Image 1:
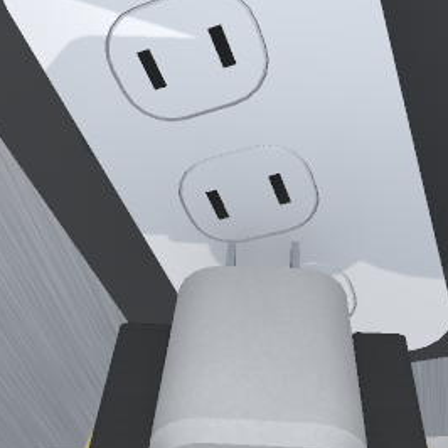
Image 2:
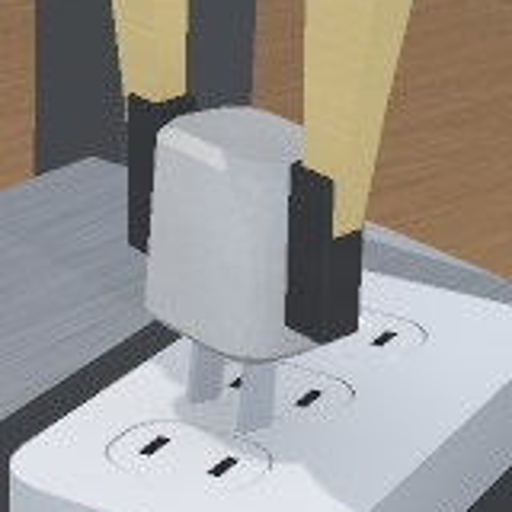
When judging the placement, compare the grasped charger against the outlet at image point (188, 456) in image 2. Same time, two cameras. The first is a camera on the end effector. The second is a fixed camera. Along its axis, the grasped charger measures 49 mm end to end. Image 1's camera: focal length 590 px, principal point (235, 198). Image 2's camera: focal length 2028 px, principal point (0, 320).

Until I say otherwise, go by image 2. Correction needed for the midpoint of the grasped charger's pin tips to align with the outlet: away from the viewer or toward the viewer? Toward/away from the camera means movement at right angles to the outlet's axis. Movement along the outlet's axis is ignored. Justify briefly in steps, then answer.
Image 2: tip at (228, 414), outlet at (188, 456)
Image 1: tip at (263, 251), outlet at (294, 301)
Let g be the gap along the axis, d the offset away from image 2's camera, and s the offset to the right in image 2
s ≈ 6.2 mm
In image 2 it looks 7.3 mm out along the axis: 0.89 g + 0.46 d = 7.3
In image 1 it looks -10.0 mm out along the axis: 0.73 g - 0.48 d - 0.49 s = -10.0
Solving: g = 0.4 mm, d = 15.1 mm
Answer: toward
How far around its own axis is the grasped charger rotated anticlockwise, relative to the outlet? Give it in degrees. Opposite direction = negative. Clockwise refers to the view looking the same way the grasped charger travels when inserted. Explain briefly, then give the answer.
Across its tip, its midline runs from (214, 418) to (242, 409)
Matched to the outlet, that would run from (219, 420) to (237, 407)
So it's rolled about 20° clockwise
Answer: -20
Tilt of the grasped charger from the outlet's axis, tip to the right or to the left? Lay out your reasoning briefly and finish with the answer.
Tip at (228, 414)
30 mm back along its center line: (244, 247)
If it were straight, that would be at (236, 247)
The difference has a component of 7.1 px to the right
At about 6.24 px/mm, that's 7.1 / 6.24 = 1.1 mm
Its back end leans asin(1.1 / 30) = 2° that way, so its tip points to the left
Answer: left
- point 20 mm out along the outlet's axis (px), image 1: (294, 378)
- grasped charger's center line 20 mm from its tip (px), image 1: (261, 324)
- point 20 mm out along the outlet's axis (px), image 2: (193, 342)
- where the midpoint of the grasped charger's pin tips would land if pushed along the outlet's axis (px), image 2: (228, 416)
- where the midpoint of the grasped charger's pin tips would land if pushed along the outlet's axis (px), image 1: (263, 250)
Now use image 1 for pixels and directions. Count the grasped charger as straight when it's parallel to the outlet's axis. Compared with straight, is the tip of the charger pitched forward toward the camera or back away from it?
The tip is pitched back away from the camera.
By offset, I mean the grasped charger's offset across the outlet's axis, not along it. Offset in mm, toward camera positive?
14.8 mm
